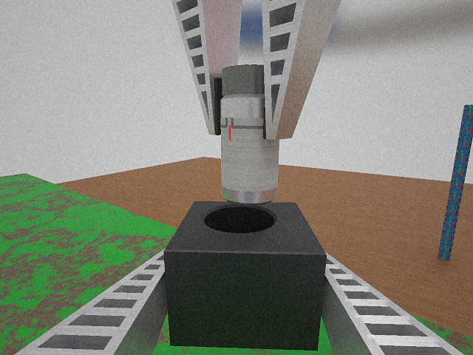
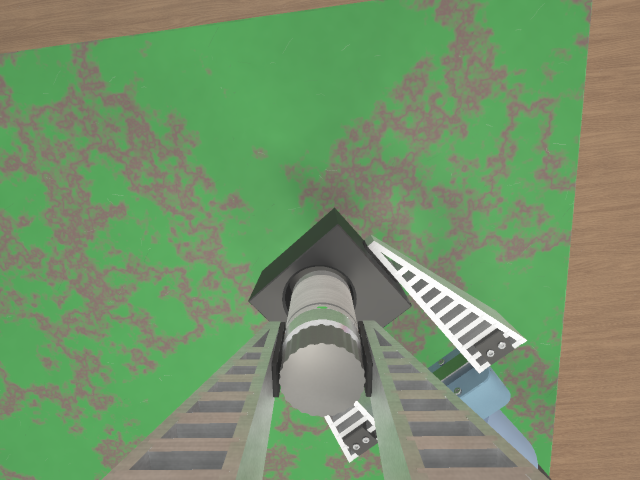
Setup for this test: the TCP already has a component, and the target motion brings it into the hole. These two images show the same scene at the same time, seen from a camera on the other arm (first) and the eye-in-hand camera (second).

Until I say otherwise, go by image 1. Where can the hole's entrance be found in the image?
[239, 216]

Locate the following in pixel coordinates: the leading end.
[249, 197]

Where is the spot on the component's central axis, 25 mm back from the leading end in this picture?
[249, 152]

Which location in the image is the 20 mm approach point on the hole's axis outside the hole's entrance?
[239, 181]

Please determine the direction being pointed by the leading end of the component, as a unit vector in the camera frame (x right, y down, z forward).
[0.00, 0.97, 0.24]

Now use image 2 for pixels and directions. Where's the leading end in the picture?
[321, 296]

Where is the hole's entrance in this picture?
[319, 299]

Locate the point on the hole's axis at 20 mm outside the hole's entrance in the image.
[319, 317]

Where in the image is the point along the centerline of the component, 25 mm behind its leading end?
[321, 320]

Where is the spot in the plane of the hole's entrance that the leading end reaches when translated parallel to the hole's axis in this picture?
[321, 289]

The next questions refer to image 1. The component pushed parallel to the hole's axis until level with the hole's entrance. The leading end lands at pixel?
[248, 213]

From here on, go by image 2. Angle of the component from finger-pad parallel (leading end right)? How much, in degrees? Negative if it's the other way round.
0.0

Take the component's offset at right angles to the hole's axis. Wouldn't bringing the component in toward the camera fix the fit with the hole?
No

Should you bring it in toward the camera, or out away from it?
Out away from it

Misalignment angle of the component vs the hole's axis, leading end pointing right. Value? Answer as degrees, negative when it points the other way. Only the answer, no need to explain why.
-0.2

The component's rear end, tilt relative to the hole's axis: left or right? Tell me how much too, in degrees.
right, 0.2°

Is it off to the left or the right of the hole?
right

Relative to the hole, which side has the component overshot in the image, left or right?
Right

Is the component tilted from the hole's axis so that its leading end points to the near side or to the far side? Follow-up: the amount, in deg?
0.0°
